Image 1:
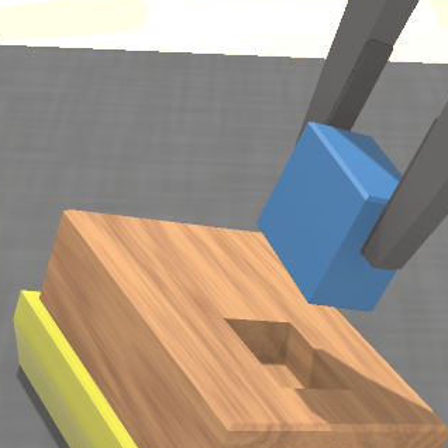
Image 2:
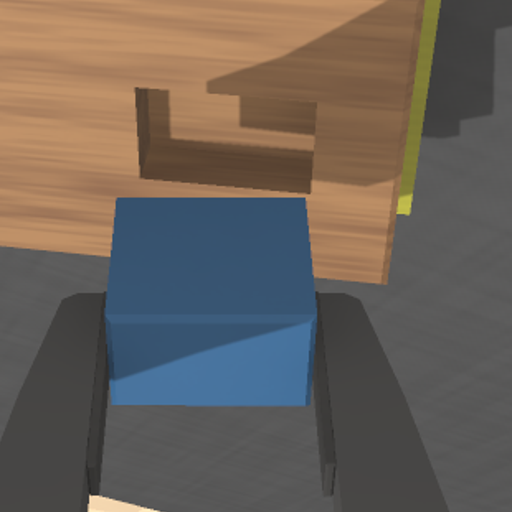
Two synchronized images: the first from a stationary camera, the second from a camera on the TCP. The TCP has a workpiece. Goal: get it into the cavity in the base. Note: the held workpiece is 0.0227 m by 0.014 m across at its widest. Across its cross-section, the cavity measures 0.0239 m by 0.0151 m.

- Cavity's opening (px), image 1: x=286, y=353
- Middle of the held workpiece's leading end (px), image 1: x=312, y=269
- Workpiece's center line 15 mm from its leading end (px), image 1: x=350, y=200
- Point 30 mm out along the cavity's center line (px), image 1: x=341, y=207
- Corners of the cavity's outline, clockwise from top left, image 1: x=223, y=318, x=290, y=322, x=350, y=390, x=281, y=388
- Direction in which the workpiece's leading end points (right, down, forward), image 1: [-0.48, 0.74, 0.47]
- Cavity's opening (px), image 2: x=224, y=142
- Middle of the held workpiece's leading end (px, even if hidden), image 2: x=210, y=240
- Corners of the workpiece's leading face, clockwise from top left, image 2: x=122, y=198, x=299, y=198, x=294, y=278, x=127, y=278
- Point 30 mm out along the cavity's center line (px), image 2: x=187, y=293
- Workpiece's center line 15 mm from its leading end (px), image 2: x=210, y=320
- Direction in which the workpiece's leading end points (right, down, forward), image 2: [0.01, -0.66, 0.75]
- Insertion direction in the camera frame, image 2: [0.16, -0.69, 0.71]
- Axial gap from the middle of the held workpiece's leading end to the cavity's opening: 18 mm
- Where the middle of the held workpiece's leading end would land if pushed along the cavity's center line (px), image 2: x=231, y=153
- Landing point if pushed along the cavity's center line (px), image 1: x=280, y=355
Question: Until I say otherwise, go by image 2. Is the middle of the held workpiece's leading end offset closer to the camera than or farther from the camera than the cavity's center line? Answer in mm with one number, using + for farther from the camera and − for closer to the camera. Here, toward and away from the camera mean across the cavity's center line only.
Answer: +2
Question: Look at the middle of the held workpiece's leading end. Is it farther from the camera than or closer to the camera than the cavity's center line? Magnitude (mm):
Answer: 2 mm farther
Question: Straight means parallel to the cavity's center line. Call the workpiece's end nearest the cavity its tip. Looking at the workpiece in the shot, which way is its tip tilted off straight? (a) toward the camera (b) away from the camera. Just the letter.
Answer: b
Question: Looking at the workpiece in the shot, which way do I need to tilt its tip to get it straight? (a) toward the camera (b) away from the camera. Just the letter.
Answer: a
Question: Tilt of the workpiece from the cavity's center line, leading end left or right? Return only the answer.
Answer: Left
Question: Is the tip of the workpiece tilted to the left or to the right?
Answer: The tip is tilted to the left.
